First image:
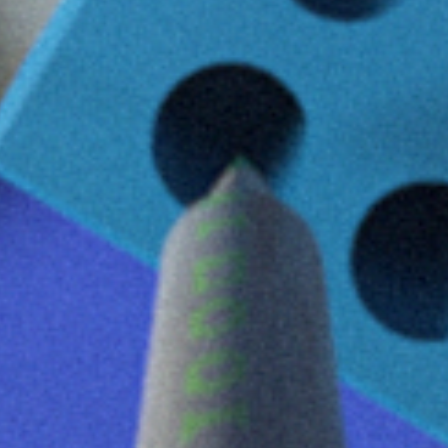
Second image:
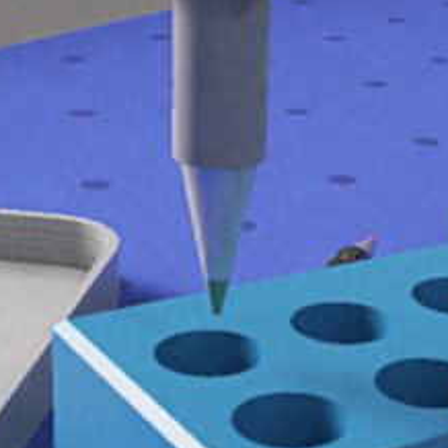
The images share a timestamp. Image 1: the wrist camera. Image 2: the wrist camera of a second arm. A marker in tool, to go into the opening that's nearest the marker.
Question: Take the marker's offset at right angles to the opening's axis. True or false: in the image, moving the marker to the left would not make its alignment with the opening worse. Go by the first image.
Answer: True
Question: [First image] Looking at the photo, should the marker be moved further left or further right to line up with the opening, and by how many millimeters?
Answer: Further left, 1.3 mm
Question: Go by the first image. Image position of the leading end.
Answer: (242, 165)
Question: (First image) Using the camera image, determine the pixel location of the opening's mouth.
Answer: (230, 141)
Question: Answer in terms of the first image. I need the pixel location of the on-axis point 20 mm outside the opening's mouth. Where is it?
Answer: (228, 212)
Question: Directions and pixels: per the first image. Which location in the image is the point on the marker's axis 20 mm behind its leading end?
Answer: (242, 243)
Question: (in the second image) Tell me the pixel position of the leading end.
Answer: (216, 313)
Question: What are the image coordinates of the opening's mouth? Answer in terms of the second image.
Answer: (209, 352)
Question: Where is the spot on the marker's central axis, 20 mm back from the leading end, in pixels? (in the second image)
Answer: (219, 193)
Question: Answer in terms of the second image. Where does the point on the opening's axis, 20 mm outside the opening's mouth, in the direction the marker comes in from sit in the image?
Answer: (211, 235)
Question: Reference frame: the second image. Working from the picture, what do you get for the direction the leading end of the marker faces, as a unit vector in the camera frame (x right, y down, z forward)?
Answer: [-0.07, 0.93, 0.36]
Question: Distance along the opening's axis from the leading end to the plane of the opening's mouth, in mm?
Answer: 7.2 mm
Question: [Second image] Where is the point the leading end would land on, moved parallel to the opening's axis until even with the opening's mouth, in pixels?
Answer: (215, 354)
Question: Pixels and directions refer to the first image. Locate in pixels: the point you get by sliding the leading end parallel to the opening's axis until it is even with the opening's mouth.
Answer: (242, 142)
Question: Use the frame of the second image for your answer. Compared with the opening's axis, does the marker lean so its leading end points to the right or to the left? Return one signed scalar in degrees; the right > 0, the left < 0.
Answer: 0
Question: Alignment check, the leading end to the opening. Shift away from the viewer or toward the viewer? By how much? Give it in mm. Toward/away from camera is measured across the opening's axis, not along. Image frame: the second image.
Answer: 0.7 mm away
